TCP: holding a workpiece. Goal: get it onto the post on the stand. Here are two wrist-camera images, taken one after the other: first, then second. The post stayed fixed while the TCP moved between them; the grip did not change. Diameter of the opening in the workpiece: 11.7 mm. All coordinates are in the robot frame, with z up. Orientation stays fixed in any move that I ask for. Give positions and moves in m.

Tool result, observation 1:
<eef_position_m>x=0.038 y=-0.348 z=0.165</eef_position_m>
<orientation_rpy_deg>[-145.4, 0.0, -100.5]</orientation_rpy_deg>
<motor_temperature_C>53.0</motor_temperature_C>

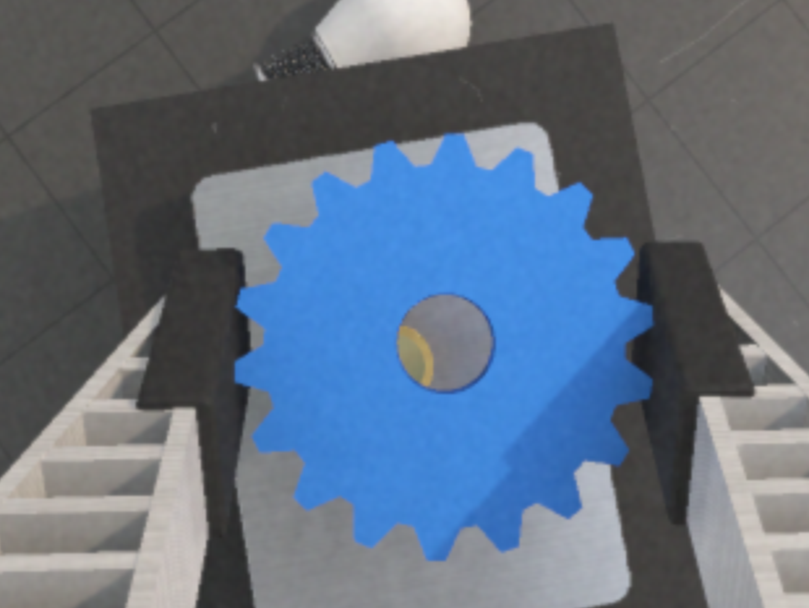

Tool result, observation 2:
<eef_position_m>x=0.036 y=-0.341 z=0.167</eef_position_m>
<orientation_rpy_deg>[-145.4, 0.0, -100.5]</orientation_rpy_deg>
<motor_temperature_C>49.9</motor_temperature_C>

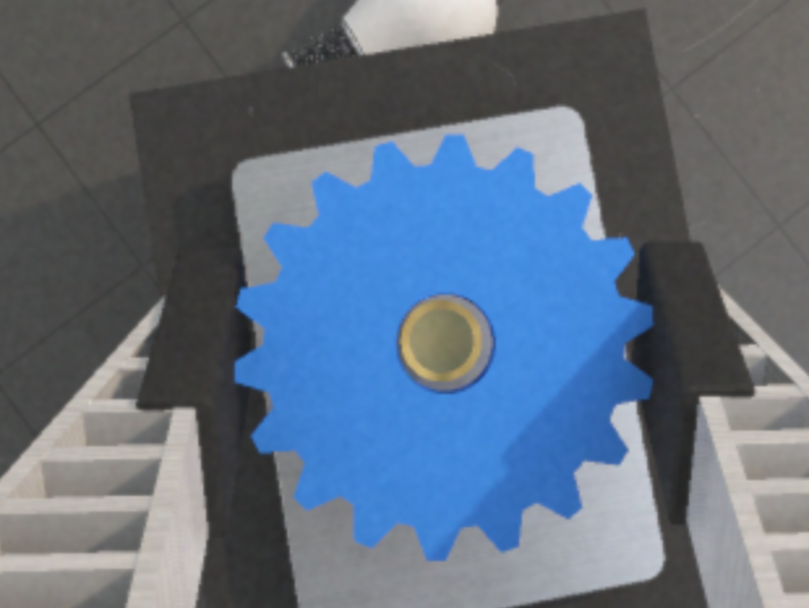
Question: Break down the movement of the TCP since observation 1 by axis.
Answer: x=-0.002 y=0.007 z=0.002

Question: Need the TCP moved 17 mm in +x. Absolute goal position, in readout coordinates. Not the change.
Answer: x=0.053 y=-0.341 z=0.167
